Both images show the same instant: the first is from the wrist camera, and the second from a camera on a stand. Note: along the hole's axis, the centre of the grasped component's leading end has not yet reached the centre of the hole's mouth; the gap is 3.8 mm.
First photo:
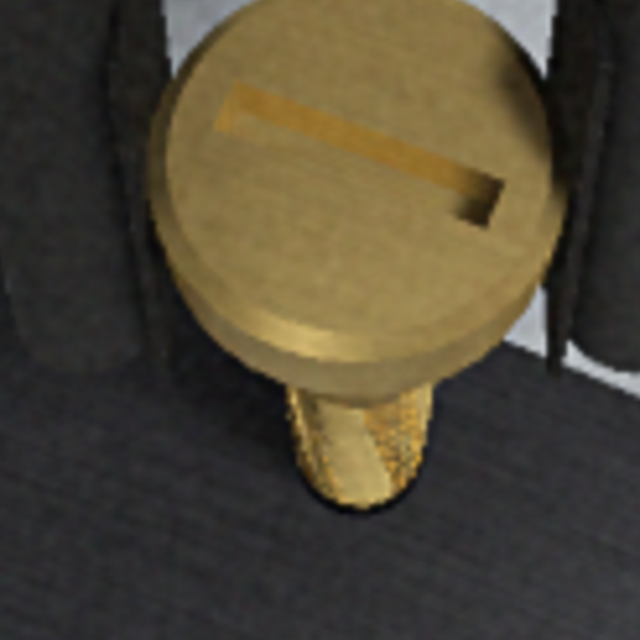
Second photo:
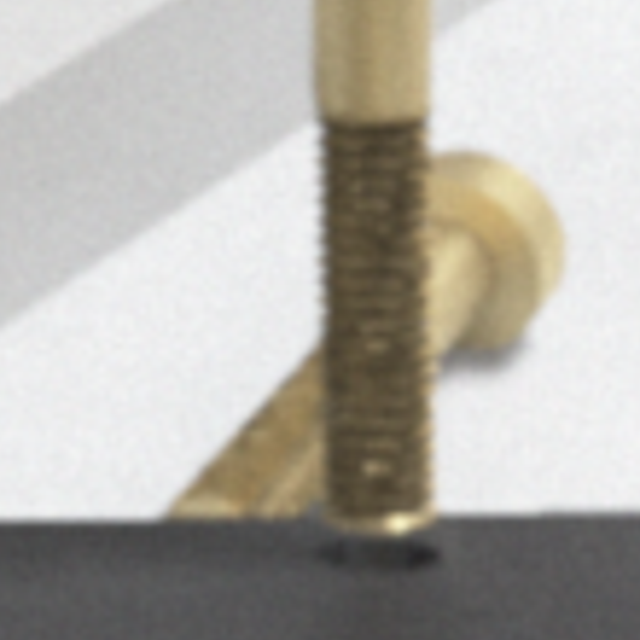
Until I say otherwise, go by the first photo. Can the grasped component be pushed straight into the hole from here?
Yes. It's lined up and straight, so slide it straight in.
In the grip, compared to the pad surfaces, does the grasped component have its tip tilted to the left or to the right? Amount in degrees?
0.0°
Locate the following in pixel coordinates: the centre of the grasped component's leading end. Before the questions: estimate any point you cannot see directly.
(358, 444)
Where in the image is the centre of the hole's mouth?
(358, 452)
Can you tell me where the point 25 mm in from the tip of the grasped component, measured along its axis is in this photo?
(358, 380)
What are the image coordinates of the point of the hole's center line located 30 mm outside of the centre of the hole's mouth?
(359, 376)
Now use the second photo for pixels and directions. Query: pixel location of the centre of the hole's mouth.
(378, 556)
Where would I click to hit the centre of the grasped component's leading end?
(378, 517)
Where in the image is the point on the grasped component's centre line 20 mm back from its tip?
(375, 311)
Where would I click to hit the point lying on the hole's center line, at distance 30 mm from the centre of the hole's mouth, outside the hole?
(375, 246)
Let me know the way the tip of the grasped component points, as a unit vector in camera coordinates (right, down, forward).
[0.01, 1.00, 0.03]
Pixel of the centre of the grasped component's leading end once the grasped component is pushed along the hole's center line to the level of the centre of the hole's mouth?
(378, 556)
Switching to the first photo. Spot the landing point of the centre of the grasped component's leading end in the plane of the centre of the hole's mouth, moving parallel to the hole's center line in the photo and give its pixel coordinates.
(358, 452)
